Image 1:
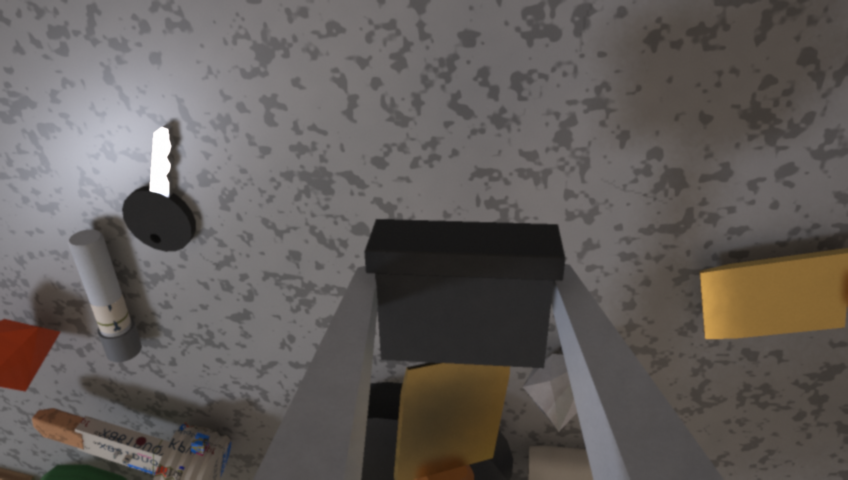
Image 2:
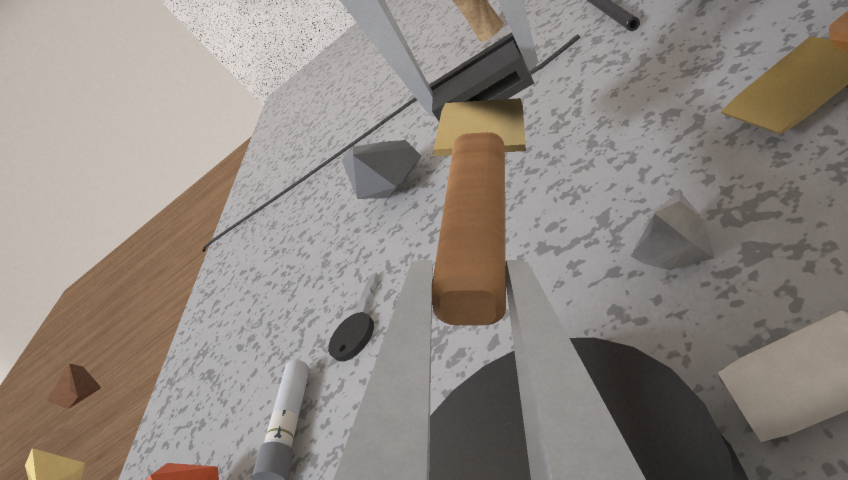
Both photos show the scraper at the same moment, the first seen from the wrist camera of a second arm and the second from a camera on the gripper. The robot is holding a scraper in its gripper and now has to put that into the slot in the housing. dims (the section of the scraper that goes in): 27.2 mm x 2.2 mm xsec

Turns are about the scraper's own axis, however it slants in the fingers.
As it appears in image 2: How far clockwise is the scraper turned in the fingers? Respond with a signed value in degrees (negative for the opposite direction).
-6

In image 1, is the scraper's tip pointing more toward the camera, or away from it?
Toward

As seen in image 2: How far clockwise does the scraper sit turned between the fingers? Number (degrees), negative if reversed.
-6
